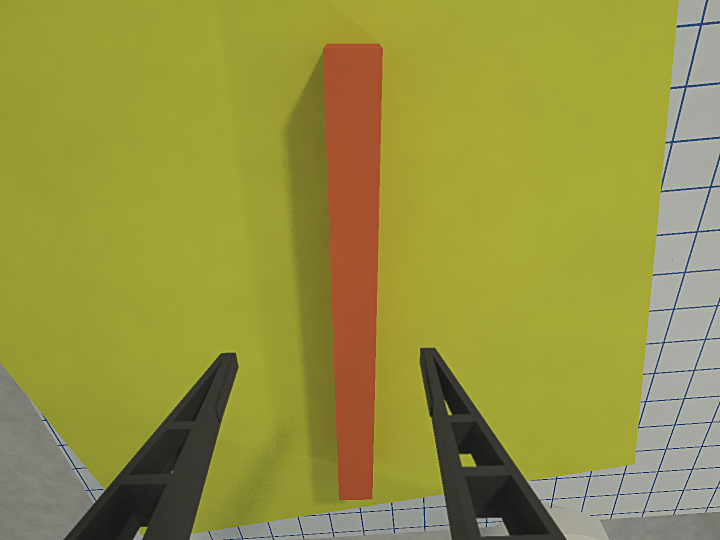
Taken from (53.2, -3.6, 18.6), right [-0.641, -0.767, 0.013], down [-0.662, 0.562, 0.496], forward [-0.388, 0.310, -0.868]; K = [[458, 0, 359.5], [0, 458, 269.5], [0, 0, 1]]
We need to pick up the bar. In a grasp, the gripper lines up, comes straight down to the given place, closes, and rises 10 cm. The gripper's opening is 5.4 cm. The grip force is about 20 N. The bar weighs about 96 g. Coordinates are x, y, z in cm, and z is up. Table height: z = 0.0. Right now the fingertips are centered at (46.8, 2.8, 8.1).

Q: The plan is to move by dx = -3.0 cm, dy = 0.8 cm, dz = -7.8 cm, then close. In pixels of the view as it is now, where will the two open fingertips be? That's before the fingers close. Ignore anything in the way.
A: (308, 295) and (422, 292)

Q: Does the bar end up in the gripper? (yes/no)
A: yes

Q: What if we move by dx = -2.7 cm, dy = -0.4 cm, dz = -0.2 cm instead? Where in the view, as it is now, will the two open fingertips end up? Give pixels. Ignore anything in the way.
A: (310, 398) and (479, 393)

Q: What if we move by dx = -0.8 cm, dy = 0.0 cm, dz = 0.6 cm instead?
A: (251, 389) and (437, 385)

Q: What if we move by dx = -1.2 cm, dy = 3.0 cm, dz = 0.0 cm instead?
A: (203, 427) and (368, 423)

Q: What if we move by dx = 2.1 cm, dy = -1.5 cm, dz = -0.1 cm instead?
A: (215, 284) and (416, 279)
